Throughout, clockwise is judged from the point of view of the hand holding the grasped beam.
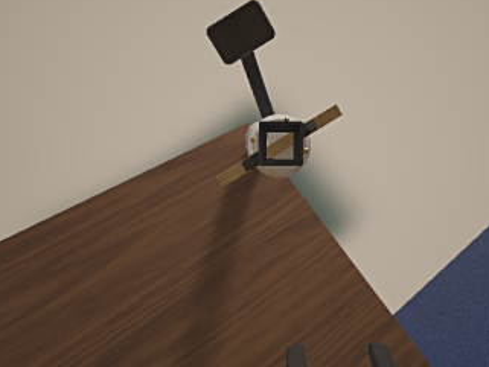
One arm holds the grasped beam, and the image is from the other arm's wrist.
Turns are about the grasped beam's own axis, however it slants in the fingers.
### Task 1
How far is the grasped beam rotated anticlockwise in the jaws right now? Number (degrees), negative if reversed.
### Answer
+32
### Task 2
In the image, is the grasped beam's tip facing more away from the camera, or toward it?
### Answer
toward
